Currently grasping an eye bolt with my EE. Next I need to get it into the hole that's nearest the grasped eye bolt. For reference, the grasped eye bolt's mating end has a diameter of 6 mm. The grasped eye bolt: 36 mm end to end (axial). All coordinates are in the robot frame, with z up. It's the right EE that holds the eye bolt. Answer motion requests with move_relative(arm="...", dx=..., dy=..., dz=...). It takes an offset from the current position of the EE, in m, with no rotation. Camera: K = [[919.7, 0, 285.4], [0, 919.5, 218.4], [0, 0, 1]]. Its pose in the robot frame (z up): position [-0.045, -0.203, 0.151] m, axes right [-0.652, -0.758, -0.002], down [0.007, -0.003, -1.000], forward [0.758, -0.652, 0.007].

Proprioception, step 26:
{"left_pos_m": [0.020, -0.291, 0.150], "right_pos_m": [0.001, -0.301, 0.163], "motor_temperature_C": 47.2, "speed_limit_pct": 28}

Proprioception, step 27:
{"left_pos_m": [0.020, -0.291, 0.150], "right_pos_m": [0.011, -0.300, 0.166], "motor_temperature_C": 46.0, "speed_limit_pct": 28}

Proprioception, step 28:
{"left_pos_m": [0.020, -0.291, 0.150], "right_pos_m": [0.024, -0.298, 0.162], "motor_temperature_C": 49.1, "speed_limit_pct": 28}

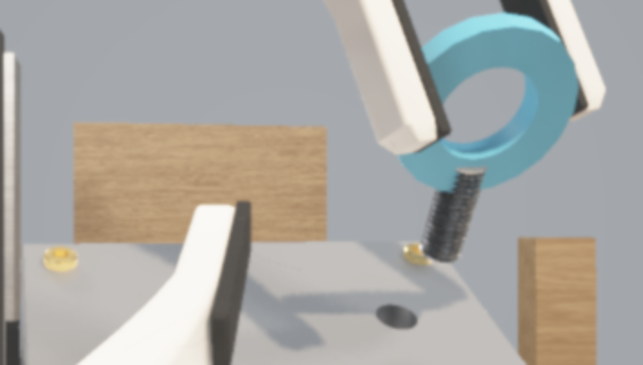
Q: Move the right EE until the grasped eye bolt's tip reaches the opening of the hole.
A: move_relative(arm="right", dx=0.007, dy=0.001, dz=-0.010)

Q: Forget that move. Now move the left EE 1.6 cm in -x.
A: move_relative(arm="left", dx=-0.016, dy=0.000, dz=0.000)
